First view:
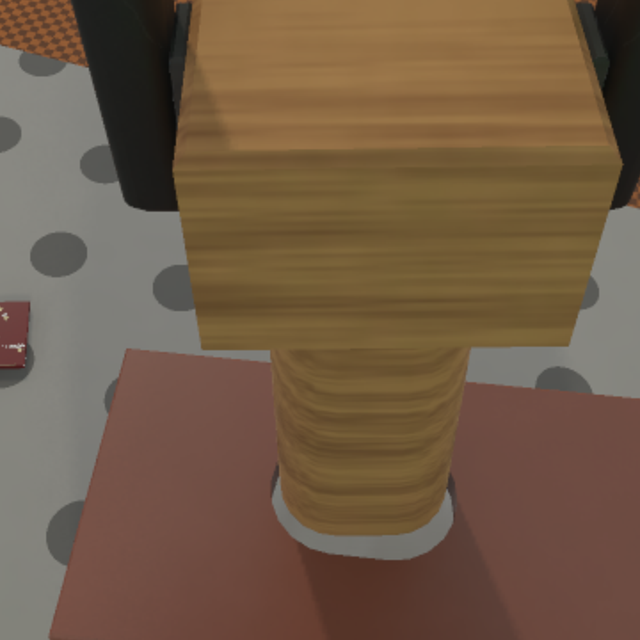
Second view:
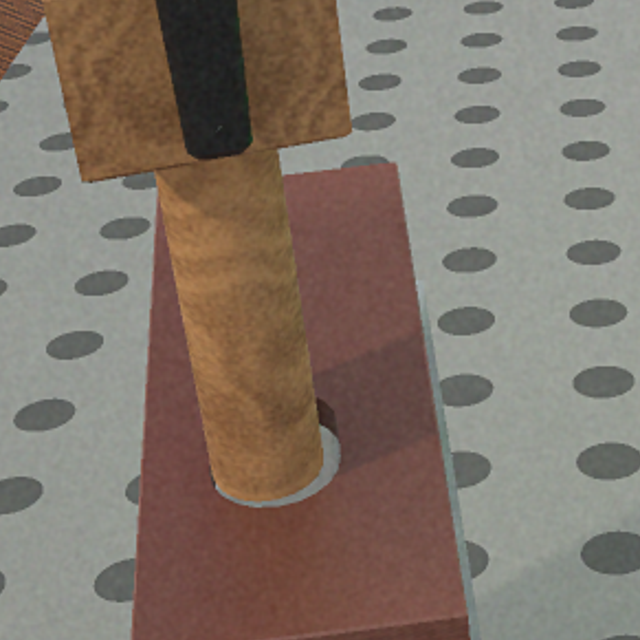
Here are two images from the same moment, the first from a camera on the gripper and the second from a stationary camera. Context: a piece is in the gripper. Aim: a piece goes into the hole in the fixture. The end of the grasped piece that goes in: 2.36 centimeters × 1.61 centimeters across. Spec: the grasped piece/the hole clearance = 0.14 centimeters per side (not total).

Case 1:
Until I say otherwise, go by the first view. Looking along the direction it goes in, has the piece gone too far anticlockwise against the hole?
Yes
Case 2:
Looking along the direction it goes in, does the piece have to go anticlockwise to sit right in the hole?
No
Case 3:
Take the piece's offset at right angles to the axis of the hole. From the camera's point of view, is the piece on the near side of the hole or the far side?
The far side.
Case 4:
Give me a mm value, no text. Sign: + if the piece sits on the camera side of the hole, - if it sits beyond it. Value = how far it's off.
-1
